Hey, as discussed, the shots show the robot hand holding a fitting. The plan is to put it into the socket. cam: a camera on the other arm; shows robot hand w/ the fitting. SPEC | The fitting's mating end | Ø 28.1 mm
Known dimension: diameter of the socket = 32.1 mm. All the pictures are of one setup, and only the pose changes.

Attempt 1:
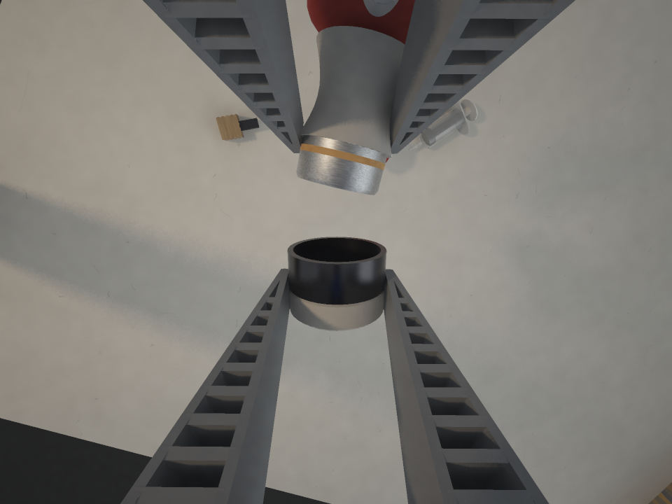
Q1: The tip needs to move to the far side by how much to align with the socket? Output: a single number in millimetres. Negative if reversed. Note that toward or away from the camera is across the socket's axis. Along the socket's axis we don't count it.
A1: 2

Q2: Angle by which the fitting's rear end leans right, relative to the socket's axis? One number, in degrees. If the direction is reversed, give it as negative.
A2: 13

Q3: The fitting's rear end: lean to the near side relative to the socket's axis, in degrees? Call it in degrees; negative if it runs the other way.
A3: -1
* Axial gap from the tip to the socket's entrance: 23 mm

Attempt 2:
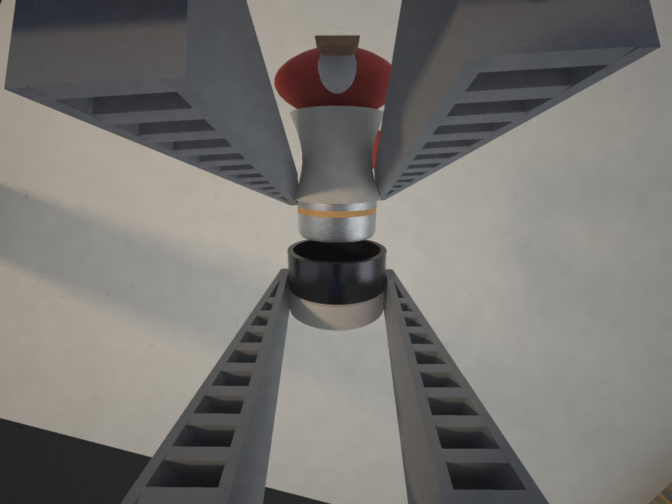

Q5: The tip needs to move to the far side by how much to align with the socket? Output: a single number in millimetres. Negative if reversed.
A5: -2

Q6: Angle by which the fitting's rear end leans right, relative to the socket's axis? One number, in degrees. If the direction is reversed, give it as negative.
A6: 0

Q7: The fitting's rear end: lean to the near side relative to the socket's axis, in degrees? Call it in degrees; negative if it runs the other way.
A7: 0
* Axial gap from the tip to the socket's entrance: 5 mm

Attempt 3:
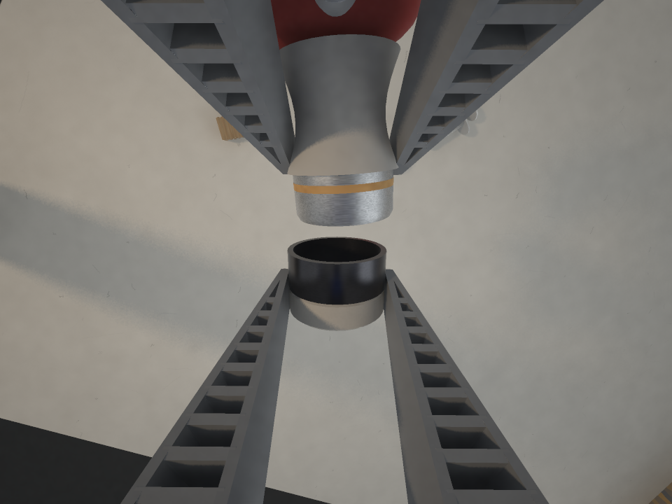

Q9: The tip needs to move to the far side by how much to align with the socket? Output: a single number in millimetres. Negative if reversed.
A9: 17

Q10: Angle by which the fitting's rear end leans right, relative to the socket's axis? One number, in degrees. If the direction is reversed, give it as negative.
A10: -3

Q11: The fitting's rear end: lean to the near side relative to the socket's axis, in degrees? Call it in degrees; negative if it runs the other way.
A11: 4
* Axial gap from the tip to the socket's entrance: 15 mm

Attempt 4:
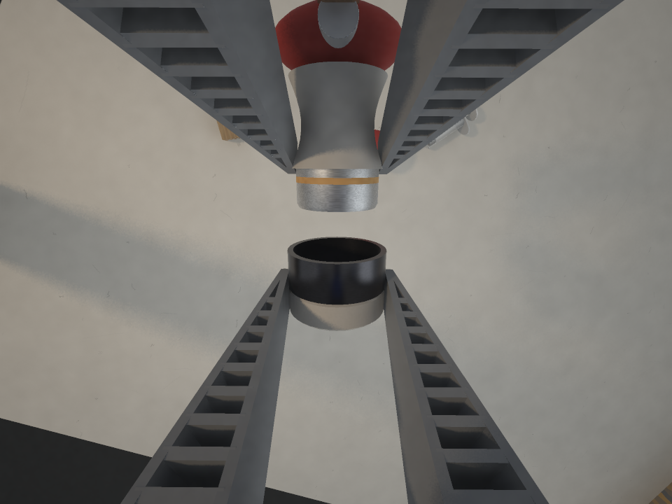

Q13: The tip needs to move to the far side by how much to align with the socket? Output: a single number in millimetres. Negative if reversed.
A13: 0

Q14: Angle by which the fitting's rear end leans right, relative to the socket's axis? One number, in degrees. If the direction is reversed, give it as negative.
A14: 0

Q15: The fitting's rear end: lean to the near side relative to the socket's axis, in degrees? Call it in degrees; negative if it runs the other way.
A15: 0
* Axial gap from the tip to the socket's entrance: 15 mm

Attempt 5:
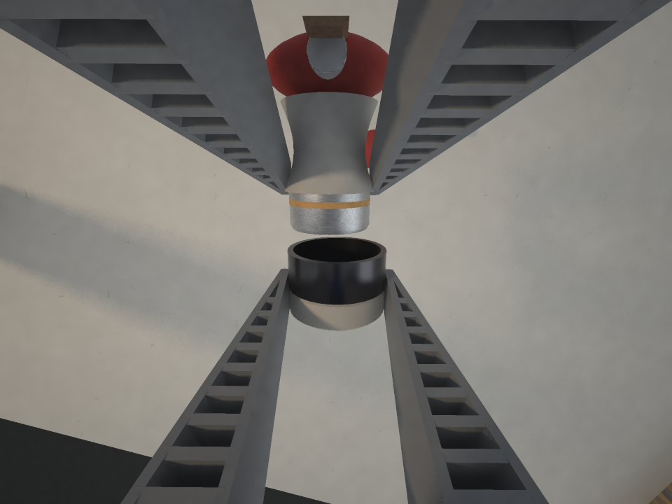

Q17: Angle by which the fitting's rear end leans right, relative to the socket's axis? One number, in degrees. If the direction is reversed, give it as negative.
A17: 0

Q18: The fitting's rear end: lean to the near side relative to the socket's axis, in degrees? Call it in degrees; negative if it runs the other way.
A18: 0
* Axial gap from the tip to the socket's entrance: 8 mm

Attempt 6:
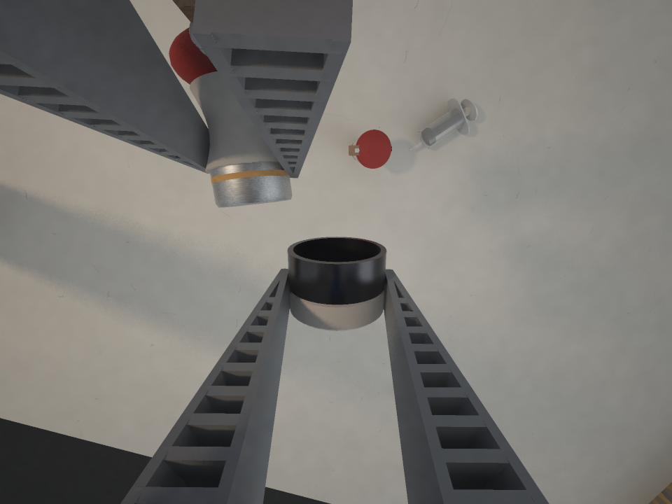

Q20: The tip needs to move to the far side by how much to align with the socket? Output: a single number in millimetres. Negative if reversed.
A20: -12

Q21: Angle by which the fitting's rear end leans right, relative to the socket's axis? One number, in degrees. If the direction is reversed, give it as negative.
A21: -6

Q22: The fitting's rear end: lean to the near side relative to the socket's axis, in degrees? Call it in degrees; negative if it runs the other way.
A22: -8
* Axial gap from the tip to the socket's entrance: 15 mm

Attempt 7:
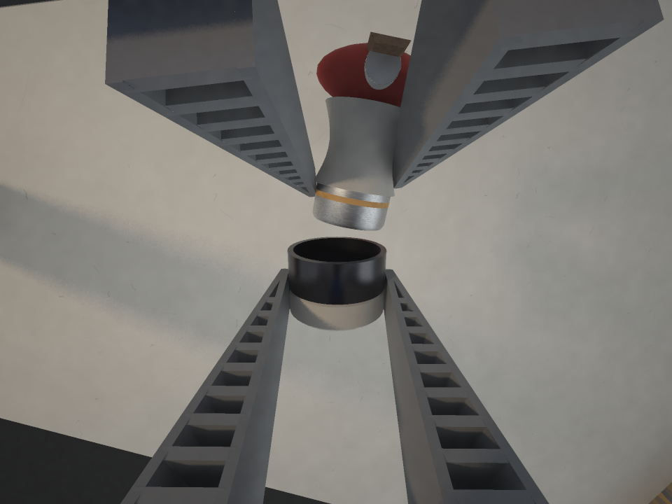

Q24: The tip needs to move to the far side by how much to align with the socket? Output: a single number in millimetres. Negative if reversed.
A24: -9

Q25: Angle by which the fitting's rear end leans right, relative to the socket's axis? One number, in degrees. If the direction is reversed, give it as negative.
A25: 10

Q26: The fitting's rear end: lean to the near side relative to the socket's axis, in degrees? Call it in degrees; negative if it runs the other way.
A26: 0
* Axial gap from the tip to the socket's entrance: 8 mm

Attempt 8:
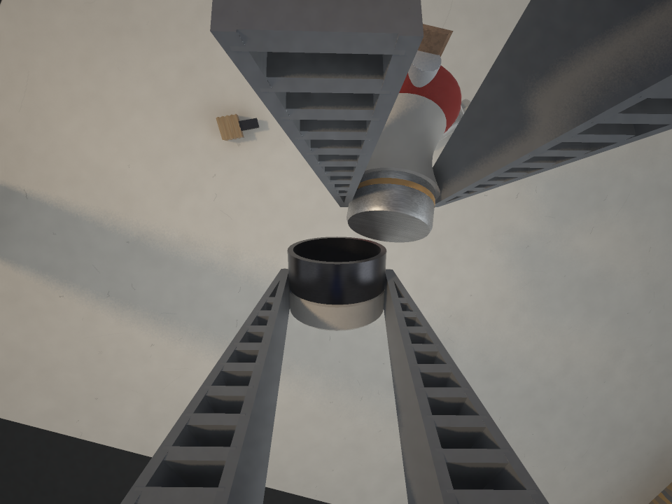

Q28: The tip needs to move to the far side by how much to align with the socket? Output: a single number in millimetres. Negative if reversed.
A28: 7

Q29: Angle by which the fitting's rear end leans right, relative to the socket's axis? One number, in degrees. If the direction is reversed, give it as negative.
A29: 7

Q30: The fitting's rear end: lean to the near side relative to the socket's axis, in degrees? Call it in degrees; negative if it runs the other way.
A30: -33
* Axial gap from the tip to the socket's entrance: 9 mm
